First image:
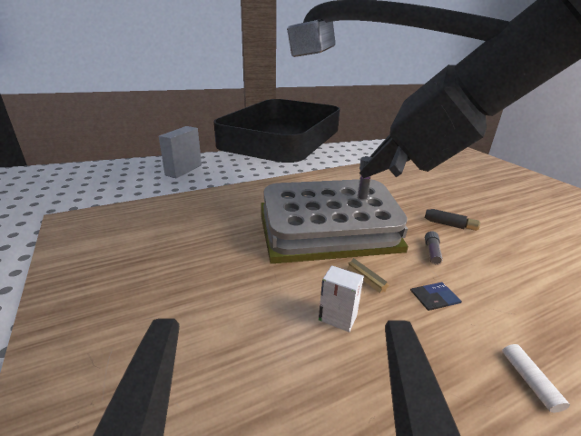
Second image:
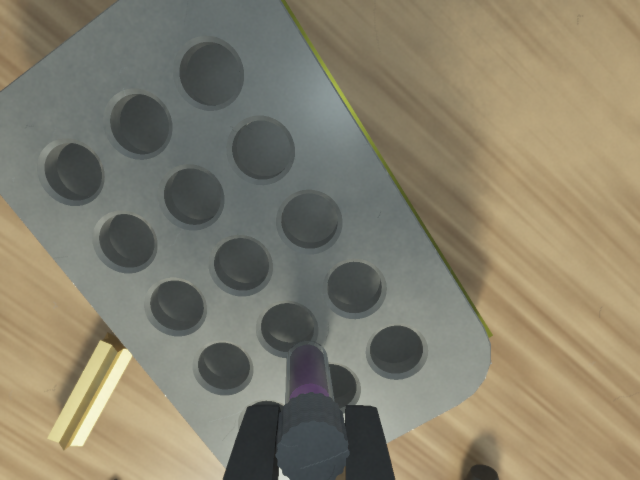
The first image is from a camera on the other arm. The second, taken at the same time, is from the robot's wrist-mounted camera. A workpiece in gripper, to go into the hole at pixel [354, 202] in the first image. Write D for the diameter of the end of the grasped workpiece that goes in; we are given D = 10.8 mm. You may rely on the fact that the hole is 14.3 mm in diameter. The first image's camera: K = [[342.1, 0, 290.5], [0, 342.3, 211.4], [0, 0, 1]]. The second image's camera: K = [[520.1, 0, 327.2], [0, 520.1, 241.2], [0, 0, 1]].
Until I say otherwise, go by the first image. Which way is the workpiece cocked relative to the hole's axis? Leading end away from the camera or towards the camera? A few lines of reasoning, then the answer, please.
If it were straight, the workpiece would be seen about 57° from end-on
It's seen about 63° from end-on
Its back end leans 63 - 57 = 6° away from the camera, so its leading end points towards the camera
Final answer: towards

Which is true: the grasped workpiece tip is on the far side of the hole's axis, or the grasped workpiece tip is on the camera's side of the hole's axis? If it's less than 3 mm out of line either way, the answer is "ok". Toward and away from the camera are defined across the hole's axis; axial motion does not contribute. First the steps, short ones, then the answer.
The first image: leading end at (362, 198), hole at (354, 202)
The second image: leading end at (307, 358), hole at (287, 329)
Let g be the gap along the axis, d the offset away from the first image's camera, and s the offset to the right in the first image
s ≈ 6.8 mm
In the first image it looks 6.0 mm out along the axis: 0.83 g + 0.55 d - 0.01 s = 6.0
In the second image it looks 6.7 mm across the axis (right is positive): 0.93 d + 0.36 s = 6.7
Solving: g = 4.3 mm, d = 4.6 mm
Final answer: far side

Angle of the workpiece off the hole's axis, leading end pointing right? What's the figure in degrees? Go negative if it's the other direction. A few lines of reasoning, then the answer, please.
Leading end at (362, 198)
30 mm back along its center line: (366, 170)
If it were straight, that would be at (368, 171)
The difference has a component of 1.8 px left
At about 1.08 px/mm, that's 1.8 / 1.08 = 1.7 mm
Its back end leans asin(1.7 / 30) = 3° that way, so its leading end points right
Final answer: 3

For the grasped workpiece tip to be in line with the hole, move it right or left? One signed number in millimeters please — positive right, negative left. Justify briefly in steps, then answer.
Leading end at (362, 198), hole at (354, 202)
Gap along the axis ≈ 4.2 mm
Pushed straight in, it lands at (361, 201)
Its miss has a component of 6.9 px right
Scale that way ≈ 1.02 px/mm
Offset = 6.9 / 1.02 = 6.8 mm
Final answer: -6.8
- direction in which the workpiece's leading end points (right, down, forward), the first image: [-0.02, 0.86, 0.51]
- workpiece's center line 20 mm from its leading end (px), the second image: (309, 396)
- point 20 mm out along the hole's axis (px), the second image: (278, 367)
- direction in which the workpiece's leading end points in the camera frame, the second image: [-0.06, -0.20, 0.98]
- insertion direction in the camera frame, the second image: [0.02, -0.27, 0.96]
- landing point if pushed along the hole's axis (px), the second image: (307, 350)

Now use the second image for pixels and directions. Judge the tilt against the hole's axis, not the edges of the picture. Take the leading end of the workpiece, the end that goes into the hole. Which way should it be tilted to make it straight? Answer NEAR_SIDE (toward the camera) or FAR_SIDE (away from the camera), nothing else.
NEAR_SIDE

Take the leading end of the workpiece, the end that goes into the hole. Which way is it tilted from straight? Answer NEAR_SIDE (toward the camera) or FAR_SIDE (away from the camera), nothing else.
FAR_SIDE
